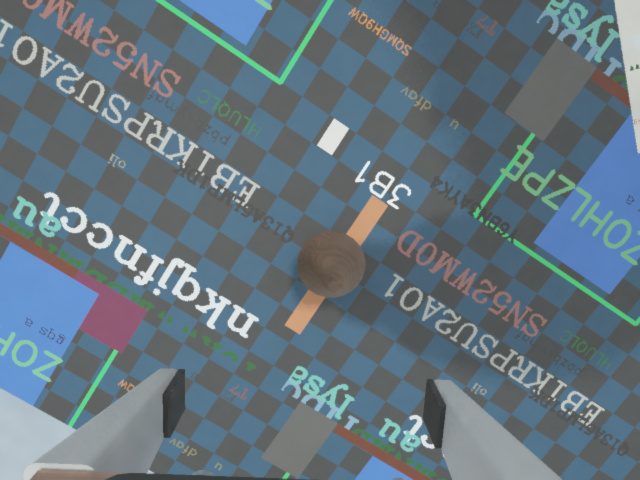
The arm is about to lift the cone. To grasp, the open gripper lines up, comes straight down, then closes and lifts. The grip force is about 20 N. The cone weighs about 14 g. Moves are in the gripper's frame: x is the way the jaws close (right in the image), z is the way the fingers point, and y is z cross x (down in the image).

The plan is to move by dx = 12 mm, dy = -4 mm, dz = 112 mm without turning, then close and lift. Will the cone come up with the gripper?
Yes.

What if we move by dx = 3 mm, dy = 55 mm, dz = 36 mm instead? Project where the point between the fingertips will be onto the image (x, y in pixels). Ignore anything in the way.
(309, 474)

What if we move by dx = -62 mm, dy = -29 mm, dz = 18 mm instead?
(116, 272)
